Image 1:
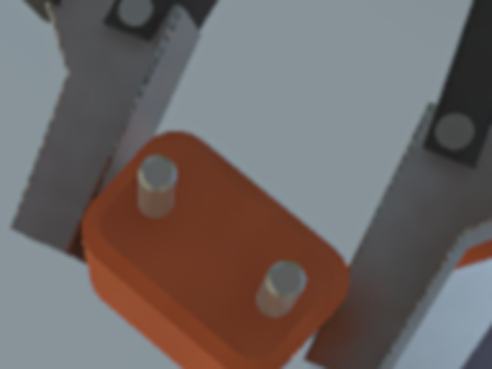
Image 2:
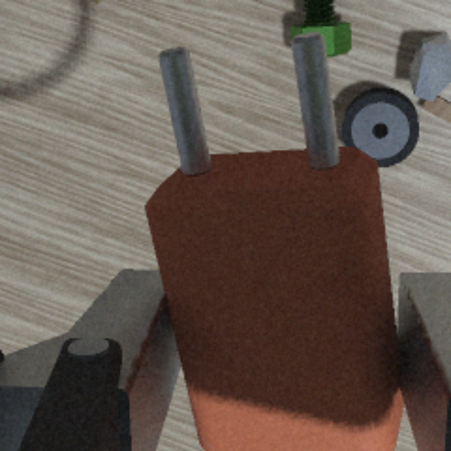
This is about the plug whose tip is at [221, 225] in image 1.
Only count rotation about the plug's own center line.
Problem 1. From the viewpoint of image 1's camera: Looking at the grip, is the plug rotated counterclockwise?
No
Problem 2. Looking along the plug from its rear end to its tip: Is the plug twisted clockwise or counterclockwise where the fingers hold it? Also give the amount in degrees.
Counterclockwise, 15 degrees
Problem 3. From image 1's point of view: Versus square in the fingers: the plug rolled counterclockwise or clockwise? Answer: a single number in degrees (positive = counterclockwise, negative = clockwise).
-15
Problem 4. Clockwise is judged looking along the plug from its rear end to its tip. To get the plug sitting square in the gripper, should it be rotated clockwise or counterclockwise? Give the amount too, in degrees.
Clockwise, 15 degrees
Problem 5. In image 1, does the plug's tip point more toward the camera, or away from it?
Toward
